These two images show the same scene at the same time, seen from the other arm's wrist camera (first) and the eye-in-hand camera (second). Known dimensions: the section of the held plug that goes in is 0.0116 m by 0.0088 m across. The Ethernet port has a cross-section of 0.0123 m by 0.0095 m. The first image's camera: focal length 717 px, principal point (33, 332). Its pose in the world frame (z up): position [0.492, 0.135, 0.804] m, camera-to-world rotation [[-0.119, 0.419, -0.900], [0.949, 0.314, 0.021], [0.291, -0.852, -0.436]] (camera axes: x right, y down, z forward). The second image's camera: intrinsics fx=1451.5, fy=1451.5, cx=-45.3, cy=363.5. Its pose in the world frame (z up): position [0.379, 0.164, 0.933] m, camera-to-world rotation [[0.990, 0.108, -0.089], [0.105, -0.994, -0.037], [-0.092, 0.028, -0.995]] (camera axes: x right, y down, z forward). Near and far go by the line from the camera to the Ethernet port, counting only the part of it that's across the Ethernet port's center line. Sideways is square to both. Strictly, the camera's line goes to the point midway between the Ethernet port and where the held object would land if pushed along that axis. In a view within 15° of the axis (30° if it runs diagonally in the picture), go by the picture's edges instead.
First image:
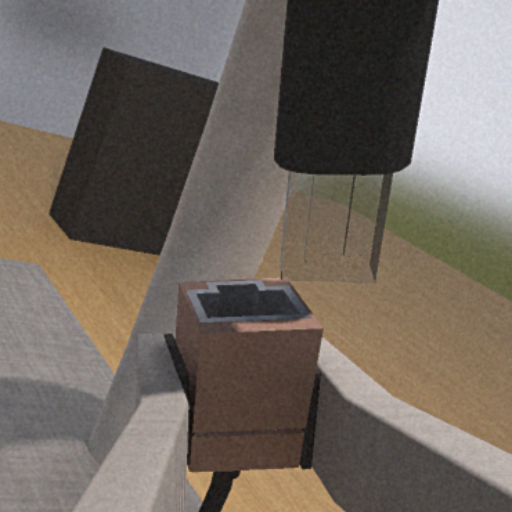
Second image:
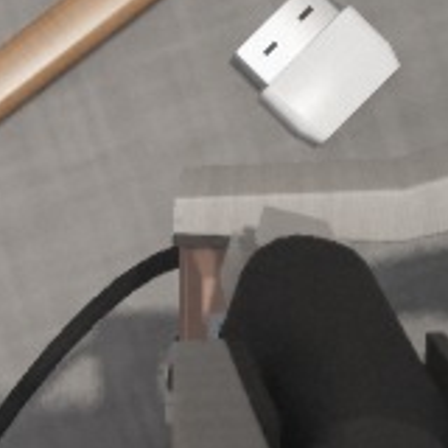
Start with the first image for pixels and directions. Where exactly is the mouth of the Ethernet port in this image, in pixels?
(246, 303)

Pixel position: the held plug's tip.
(325, 273)

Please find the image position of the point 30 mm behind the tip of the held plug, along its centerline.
(355, 34)

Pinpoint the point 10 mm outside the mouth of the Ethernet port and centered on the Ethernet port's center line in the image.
(254, 235)

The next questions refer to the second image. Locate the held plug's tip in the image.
(277, 264)

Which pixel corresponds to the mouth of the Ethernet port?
(273, 345)

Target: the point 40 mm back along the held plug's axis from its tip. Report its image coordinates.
(338, 425)

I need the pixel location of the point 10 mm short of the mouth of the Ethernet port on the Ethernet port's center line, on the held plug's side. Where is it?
(290, 379)

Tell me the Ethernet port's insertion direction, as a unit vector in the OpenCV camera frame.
[0.03, -0.36, 0.93]

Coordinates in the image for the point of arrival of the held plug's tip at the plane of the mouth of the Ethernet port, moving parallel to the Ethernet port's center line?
(271, 253)

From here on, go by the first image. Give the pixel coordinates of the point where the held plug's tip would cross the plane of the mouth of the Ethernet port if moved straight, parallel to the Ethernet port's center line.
(320, 298)

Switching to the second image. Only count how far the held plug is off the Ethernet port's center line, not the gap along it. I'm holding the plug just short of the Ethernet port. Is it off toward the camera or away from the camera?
It's off toward the camera.

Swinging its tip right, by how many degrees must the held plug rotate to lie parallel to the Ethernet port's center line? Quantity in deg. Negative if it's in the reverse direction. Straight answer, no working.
-3.3

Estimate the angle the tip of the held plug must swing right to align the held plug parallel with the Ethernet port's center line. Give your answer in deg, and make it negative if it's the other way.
-3.3

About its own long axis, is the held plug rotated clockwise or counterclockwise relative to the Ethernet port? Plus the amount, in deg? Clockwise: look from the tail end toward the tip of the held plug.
clockwise, 16.8 degrees

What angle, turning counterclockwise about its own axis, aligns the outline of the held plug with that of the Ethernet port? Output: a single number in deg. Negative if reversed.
16.8

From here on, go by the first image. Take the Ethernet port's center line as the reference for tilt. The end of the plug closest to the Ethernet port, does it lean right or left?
It leans right.

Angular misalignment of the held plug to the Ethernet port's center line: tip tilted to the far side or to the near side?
near side
